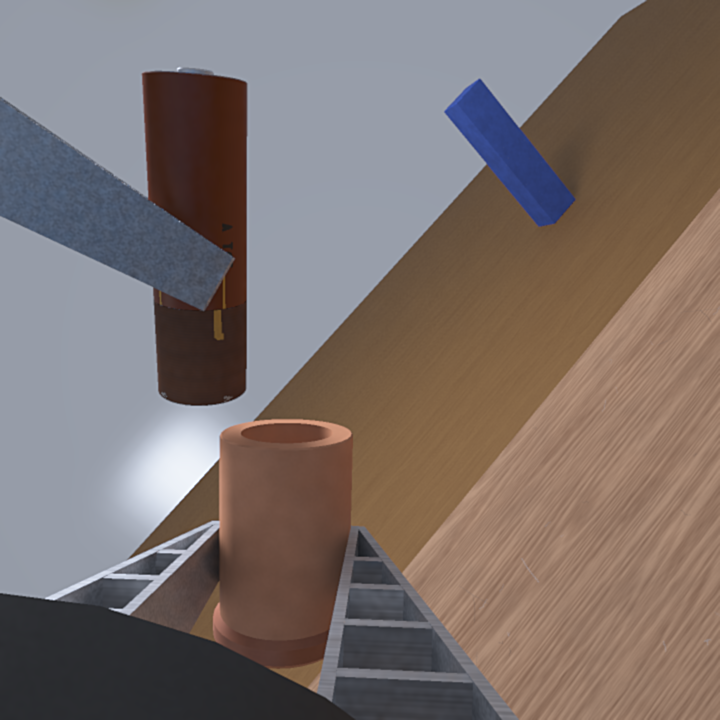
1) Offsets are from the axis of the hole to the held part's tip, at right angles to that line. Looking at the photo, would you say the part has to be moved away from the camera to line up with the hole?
No
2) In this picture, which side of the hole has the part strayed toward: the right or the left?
It has strayed toward the left.
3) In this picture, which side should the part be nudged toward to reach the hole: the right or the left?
It should be nudged toward the right.
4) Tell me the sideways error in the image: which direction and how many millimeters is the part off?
Left, 20.1 mm
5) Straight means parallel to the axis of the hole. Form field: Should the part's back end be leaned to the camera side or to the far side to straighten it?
The back end should be leaned 14.2° to the far side.
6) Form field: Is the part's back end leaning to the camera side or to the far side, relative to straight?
The back end leans 14.2° to the camera side.
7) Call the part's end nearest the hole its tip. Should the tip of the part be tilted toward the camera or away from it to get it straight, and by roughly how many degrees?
Toward the camera, 14.2°
